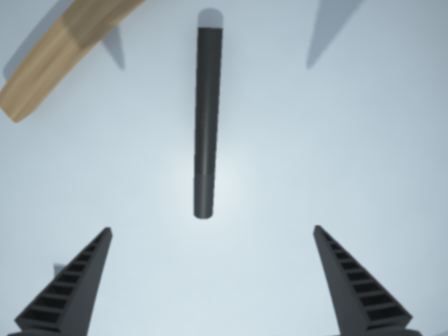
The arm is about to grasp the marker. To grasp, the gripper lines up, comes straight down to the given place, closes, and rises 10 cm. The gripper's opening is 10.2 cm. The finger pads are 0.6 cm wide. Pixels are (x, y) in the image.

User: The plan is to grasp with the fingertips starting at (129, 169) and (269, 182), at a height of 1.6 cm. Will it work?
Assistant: No.
